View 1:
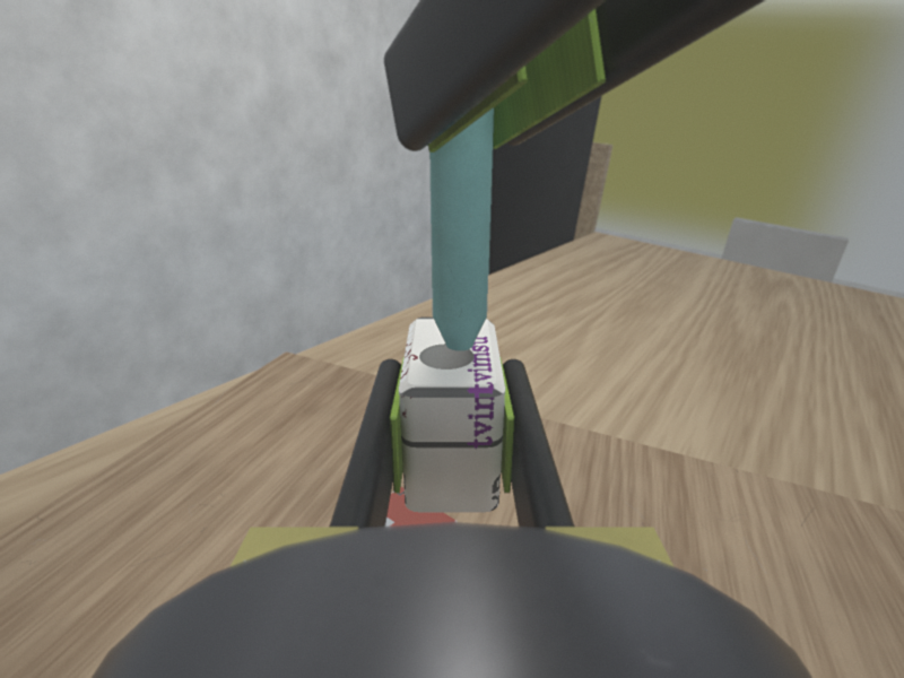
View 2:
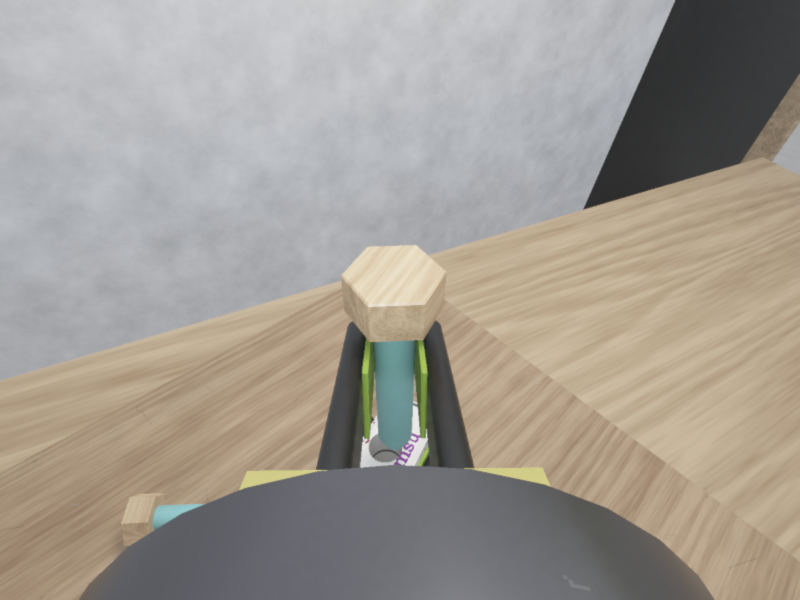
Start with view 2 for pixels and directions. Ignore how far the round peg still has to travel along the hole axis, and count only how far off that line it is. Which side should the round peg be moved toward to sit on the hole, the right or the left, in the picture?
left
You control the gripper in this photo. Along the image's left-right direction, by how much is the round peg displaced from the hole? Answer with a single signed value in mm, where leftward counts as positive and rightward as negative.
-3.9 mm
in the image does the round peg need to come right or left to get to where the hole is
left
